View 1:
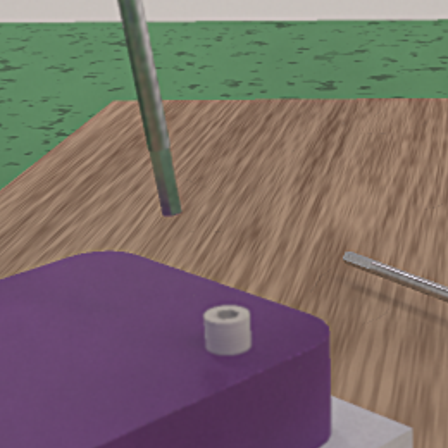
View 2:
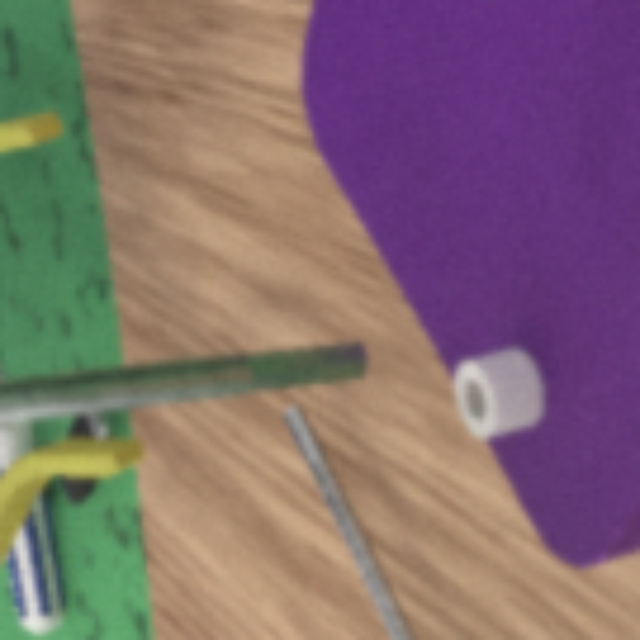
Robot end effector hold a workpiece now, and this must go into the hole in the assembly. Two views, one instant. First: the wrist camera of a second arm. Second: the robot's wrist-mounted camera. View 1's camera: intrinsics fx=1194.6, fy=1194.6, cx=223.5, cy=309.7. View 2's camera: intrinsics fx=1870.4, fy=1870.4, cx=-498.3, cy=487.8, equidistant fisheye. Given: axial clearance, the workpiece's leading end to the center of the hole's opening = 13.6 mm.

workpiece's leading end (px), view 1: (172, 212)
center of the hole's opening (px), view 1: (226, 314)
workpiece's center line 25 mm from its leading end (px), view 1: (138, 43)
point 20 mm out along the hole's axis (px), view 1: (218, 180)
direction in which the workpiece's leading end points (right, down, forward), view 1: [0.17, 0.89, 0.42]
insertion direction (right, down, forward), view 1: [0.05, 0.92, 0.38]
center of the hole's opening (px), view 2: (475, 400)
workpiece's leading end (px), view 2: (360, 359)
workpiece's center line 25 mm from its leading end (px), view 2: (58, 394)
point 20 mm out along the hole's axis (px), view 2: (269, 456)
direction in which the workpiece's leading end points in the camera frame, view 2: [0.99, -0.12, -0.05]
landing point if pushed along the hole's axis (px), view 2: (503, 321)
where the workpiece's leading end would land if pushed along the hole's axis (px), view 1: (178, 299)

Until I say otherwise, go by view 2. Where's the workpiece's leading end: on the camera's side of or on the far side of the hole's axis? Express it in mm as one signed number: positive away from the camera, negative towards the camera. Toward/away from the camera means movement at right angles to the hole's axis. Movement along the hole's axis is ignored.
-8.1

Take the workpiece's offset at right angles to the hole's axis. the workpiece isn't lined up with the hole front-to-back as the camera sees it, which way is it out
forward, toward the camera

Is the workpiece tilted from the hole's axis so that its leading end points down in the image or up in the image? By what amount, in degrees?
down, 7.1 degrees

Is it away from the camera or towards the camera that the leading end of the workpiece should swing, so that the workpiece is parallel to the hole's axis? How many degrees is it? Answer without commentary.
away, 1.5 degrees

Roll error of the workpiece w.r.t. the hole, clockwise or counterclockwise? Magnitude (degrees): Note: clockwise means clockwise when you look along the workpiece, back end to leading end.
Hard to tell from this view: probably between 11.0 degrees clockwise and 31.0 degrees counterclockwise. I'd look again from closer, or from another side.

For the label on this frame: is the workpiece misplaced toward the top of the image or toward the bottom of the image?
Top

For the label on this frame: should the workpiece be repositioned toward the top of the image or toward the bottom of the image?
Bottom

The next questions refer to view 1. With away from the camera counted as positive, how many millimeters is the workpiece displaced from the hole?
7.0 mm
